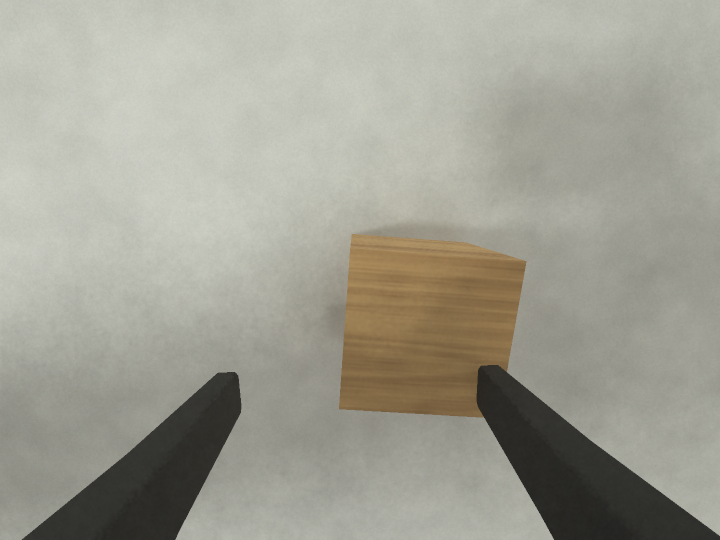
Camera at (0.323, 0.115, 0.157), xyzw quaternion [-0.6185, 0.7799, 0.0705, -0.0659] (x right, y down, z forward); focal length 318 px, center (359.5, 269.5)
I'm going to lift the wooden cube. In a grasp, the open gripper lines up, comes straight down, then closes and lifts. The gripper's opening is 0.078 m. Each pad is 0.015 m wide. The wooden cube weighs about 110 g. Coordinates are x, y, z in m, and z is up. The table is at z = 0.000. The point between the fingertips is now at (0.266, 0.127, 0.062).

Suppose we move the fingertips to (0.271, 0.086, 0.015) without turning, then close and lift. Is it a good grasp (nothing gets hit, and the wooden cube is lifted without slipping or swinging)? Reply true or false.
false

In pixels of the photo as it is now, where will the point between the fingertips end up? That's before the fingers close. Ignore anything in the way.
(441, 302)

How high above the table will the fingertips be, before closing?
0.015 m
